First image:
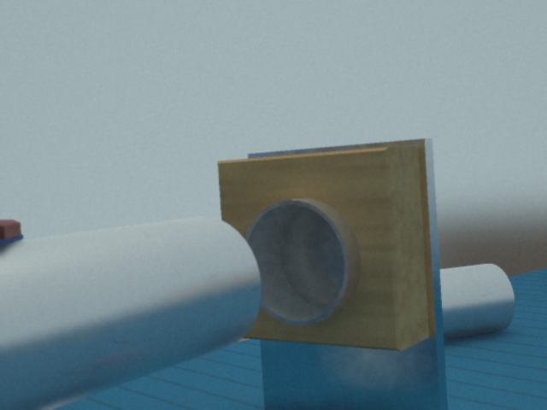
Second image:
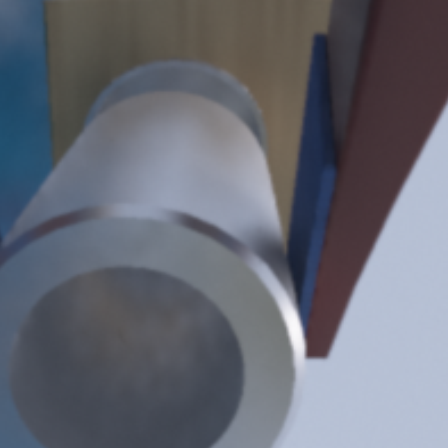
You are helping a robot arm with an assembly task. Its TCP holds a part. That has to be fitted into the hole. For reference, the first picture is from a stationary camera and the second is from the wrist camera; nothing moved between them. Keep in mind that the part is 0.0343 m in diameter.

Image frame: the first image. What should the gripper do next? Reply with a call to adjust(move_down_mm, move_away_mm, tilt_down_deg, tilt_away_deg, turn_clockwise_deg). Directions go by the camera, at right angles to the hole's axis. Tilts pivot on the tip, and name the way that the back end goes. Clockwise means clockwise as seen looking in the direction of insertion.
adjust(0.1, -0.1, 0, 0, 0)
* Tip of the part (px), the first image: (207, 282)
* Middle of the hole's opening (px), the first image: (293, 262)
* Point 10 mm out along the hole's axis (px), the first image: (274, 267)
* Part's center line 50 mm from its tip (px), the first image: (51, 320)
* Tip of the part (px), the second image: (166, 186)
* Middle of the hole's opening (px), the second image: (174, 147)
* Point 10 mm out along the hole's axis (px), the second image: (172, 155)
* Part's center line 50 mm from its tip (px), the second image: (148, 268)
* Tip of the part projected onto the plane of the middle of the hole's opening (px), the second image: (174, 146)
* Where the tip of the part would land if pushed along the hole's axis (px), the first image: (293, 262)
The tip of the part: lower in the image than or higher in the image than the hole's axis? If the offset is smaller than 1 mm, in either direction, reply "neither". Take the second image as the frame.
neither
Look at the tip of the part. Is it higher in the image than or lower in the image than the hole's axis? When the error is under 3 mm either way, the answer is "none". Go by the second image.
none
